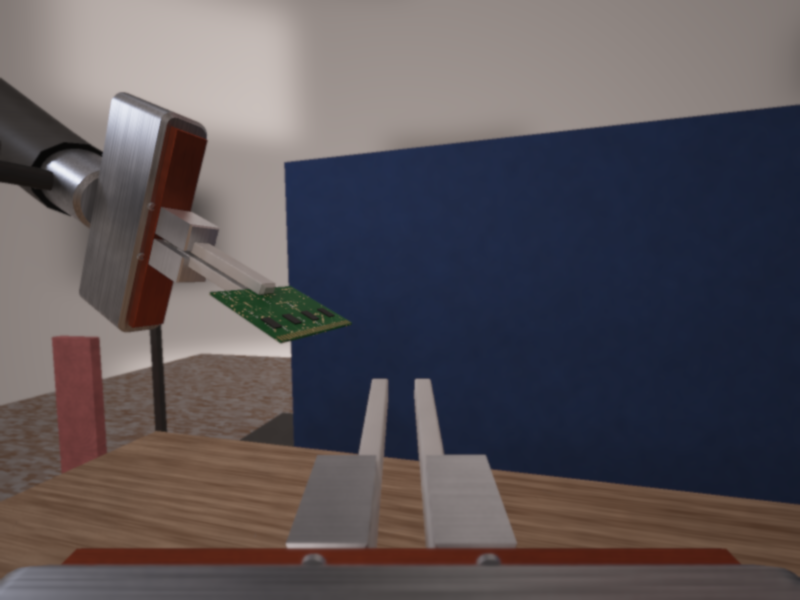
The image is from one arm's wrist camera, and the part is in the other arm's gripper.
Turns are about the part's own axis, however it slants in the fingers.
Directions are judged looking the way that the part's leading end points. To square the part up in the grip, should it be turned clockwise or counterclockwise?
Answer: Counterclockwise
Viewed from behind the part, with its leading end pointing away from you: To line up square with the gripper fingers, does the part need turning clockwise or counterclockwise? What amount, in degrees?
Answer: 2° counterclockwise
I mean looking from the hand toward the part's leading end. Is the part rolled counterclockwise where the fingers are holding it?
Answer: No
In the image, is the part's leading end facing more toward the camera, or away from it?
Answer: Toward
